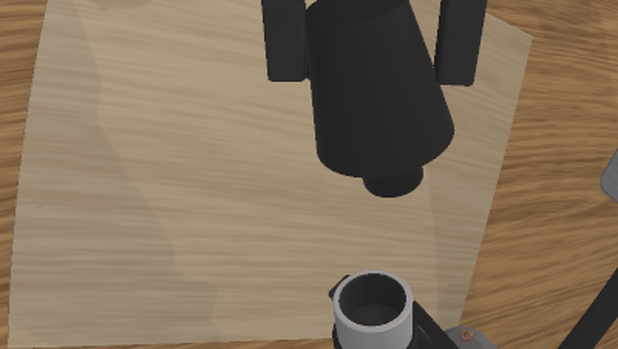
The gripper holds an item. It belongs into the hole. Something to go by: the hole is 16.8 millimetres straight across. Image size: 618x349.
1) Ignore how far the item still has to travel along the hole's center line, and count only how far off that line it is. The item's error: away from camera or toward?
Away from the camera.

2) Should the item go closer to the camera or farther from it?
Closer

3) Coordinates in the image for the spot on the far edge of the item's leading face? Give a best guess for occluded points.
[392, 163]

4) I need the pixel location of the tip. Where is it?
[393, 179]

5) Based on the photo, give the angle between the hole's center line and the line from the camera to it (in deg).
39

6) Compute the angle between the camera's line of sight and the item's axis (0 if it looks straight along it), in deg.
53

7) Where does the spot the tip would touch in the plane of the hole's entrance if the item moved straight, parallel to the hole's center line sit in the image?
[396, 253]

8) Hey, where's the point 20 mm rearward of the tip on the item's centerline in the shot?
[379, 110]

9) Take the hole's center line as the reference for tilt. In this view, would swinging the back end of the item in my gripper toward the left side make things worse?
Yes

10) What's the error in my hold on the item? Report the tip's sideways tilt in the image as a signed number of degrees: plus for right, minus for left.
7°

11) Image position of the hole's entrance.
[372, 298]

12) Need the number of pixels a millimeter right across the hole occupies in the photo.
3.9

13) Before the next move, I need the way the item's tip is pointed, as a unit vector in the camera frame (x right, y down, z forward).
[0.21, 0.62, 0.75]

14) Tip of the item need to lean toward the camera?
No

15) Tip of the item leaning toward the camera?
Yes

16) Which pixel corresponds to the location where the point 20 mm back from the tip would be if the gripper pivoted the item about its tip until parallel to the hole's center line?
[391, 112]
